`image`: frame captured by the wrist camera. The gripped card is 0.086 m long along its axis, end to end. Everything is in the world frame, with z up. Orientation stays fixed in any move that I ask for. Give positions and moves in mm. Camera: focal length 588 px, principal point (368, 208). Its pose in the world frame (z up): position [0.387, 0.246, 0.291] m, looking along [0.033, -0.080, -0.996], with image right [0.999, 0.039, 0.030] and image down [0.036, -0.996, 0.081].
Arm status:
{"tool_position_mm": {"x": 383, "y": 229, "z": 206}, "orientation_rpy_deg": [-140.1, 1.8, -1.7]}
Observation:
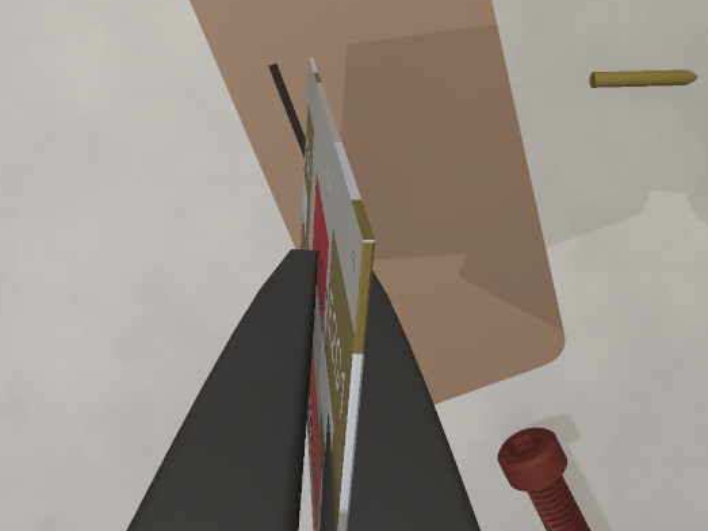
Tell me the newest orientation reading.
[-140.1, 1.8, -1.7]
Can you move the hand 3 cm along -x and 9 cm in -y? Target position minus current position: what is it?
{"x": -30, "y": -90, "z": 0}
